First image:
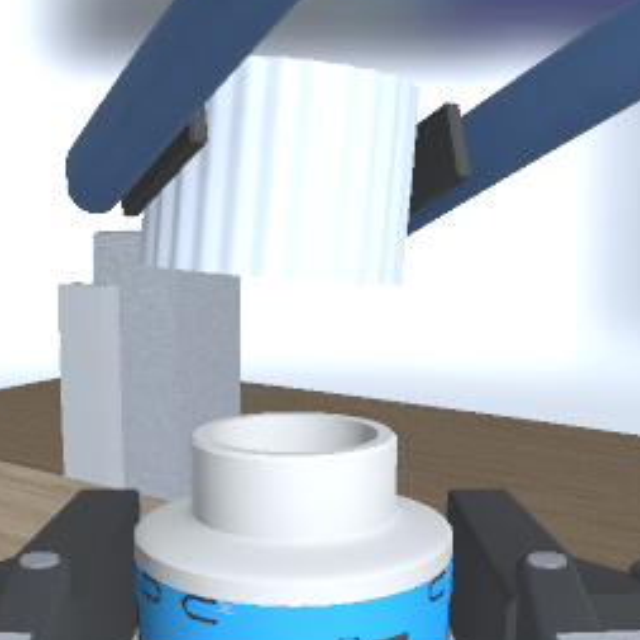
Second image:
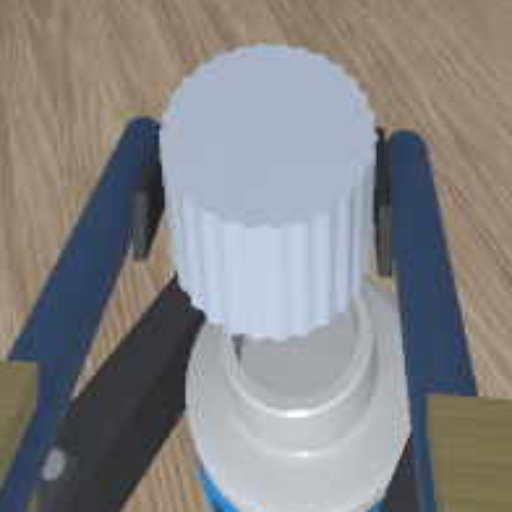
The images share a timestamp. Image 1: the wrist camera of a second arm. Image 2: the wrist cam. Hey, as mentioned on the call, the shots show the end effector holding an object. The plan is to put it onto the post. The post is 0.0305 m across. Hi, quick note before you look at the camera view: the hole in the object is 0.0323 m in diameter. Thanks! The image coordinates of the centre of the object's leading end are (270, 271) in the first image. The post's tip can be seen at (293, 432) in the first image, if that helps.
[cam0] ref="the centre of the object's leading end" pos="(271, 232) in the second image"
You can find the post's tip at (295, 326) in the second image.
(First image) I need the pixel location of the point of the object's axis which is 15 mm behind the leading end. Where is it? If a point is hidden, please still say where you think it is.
(279, 167)
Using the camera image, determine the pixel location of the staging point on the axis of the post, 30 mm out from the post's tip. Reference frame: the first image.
(293, 225)
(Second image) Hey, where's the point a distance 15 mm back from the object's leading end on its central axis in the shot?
(269, 176)
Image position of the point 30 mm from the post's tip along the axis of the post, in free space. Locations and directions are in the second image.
(279, 219)
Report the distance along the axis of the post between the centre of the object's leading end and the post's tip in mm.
23.3 mm
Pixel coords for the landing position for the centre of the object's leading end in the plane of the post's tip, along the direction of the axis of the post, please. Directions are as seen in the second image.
(284, 313)
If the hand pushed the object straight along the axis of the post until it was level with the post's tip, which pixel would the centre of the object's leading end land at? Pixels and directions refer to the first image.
(271, 430)
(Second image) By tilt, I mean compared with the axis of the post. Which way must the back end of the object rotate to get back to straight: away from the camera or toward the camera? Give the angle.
Away from the camera, 2°
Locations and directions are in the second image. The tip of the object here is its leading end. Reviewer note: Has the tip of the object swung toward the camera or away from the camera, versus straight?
The tip has swung 2° away from the camera.
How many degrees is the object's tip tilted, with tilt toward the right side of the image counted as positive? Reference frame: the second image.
-5°
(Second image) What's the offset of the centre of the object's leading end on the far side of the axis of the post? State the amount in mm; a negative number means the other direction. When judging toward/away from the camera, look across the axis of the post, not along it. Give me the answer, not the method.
2.8
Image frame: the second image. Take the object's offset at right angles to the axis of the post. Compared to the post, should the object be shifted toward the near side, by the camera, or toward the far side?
Toward the near side, 2.8 mm.
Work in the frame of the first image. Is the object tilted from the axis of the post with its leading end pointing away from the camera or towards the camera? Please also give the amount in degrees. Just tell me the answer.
Towards, 1°
